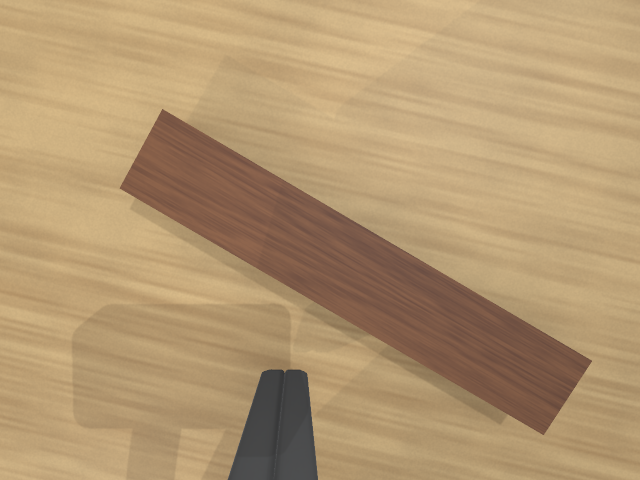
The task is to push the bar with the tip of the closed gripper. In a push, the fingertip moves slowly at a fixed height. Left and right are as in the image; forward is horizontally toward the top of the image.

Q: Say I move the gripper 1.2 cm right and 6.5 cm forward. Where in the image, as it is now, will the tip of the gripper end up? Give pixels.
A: (324, 166)

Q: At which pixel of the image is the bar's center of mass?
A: (353, 270)

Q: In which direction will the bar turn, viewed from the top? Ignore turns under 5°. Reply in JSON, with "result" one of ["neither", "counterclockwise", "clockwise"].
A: {"result": "clockwise"}
